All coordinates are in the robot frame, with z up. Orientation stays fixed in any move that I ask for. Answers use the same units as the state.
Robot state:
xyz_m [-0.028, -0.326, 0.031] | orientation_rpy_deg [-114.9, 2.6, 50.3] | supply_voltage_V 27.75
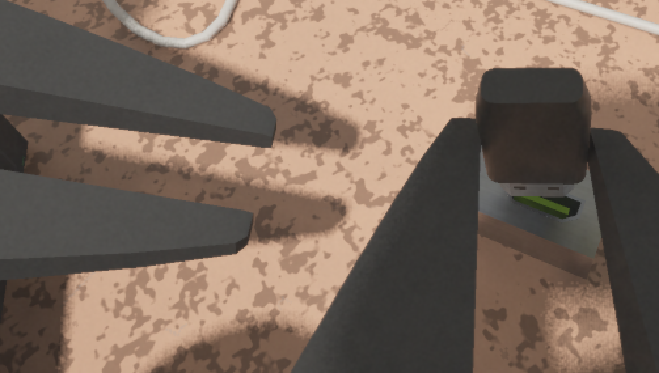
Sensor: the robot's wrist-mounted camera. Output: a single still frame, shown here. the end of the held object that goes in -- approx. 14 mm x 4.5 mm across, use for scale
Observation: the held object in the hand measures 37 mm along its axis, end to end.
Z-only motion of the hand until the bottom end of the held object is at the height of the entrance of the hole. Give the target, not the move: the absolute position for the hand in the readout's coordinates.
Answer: [-0.028, -0.326, 0.026]
